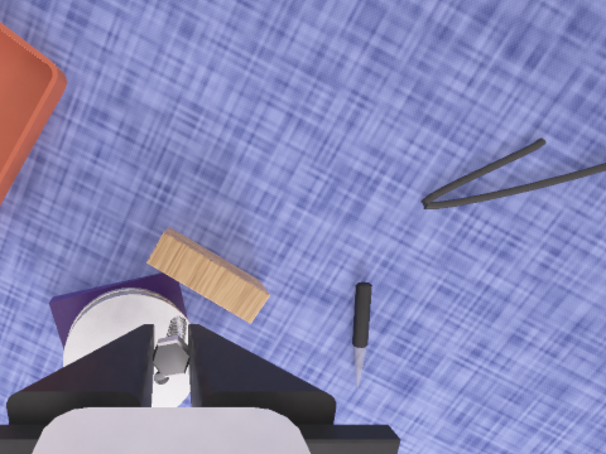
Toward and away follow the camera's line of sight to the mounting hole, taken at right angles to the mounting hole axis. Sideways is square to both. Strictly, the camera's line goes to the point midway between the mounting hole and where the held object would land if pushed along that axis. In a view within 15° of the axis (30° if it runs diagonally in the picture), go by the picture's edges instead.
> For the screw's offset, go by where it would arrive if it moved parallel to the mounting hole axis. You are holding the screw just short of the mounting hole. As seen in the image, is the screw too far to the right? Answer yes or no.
Yes
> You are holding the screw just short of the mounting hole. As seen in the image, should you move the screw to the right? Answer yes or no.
No
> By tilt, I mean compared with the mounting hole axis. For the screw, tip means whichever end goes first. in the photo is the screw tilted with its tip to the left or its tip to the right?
right
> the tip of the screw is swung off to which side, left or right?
right
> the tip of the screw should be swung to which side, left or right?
left
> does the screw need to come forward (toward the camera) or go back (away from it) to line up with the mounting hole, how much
back, 32 mm
